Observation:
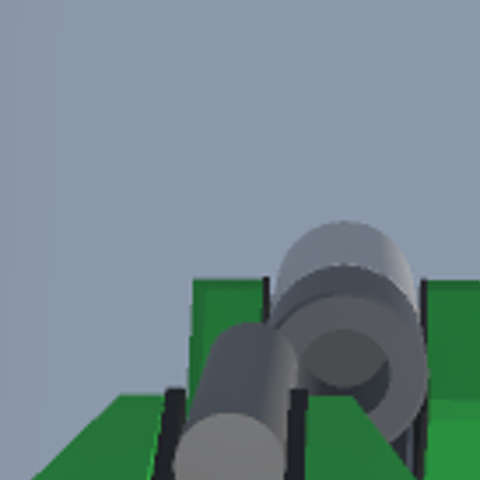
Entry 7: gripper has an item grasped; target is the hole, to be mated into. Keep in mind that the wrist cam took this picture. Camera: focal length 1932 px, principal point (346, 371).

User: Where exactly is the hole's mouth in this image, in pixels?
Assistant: (344, 374)

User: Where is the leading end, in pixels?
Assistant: (252, 366)

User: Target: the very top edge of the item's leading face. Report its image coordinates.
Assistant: (251, 321)

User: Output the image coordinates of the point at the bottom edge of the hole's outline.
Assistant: (344, 419)

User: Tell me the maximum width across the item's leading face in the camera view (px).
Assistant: 90 px

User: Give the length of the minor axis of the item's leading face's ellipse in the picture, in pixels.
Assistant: 87 px

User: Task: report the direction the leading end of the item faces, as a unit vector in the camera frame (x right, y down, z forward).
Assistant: [0.00, -0.22, 0.98]

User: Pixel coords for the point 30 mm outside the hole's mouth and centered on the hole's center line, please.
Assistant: (343, 469)

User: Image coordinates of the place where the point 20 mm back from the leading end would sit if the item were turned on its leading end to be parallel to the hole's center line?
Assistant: (239, 424)

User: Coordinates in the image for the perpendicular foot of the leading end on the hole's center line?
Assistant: (344, 377)

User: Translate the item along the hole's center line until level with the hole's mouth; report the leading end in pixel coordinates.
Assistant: (252, 363)

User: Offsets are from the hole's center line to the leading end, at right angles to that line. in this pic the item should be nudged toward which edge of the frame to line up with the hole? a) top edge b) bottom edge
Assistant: b
